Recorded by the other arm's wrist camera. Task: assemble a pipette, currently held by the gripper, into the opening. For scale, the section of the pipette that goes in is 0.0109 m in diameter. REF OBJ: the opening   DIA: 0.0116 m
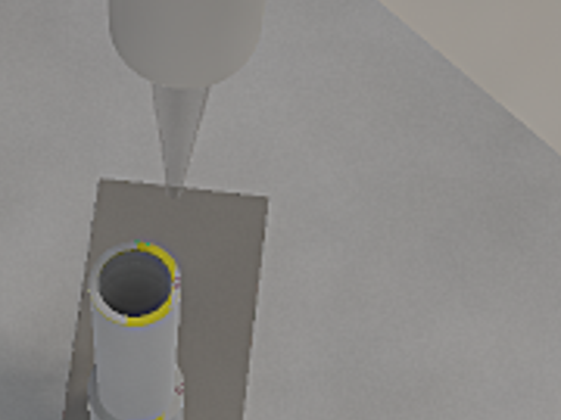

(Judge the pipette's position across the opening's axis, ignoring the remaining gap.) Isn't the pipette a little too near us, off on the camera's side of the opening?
No
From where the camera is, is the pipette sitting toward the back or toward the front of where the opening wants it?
back
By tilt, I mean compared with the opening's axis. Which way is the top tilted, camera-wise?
Toward the camera.
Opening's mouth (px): [135, 282]
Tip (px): [174, 192]
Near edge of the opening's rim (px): [134, 317]
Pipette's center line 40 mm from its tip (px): [185, 26]
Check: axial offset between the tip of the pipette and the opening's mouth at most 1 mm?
Yes
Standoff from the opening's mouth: 0.2 mm
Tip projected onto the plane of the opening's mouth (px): [174, 193]
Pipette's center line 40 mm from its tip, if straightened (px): [182, 14]
